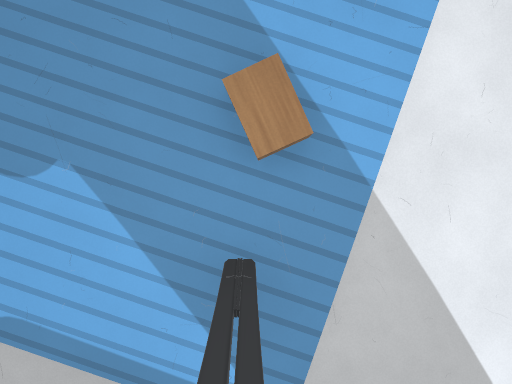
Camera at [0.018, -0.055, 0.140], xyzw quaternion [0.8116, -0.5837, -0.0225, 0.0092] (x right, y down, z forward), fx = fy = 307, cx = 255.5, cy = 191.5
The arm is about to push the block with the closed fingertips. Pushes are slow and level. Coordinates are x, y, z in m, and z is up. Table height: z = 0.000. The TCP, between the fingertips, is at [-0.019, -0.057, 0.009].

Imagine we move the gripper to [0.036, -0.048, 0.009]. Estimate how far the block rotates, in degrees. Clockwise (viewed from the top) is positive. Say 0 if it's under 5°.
0

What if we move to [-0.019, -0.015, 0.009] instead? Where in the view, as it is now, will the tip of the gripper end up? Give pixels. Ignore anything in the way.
[148, 231]

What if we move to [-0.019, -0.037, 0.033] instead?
[181, 262]

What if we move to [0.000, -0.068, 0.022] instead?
[279, 234]
